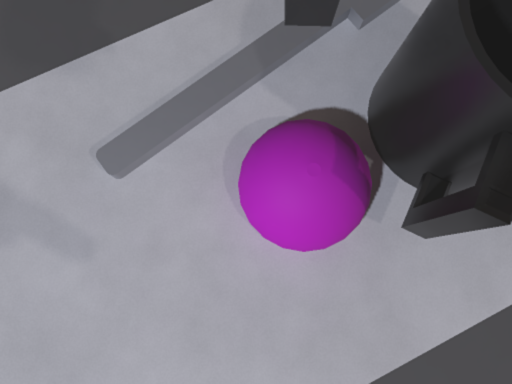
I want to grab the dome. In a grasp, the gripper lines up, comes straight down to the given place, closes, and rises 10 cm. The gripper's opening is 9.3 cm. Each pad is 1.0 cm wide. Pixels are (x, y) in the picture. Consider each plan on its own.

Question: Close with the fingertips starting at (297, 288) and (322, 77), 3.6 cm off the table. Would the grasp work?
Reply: No

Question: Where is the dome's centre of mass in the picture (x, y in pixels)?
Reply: (307, 180)

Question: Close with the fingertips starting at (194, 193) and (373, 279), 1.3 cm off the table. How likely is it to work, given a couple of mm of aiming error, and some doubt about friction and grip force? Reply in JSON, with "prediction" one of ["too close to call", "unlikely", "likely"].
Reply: {"prediction": "unlikely"}
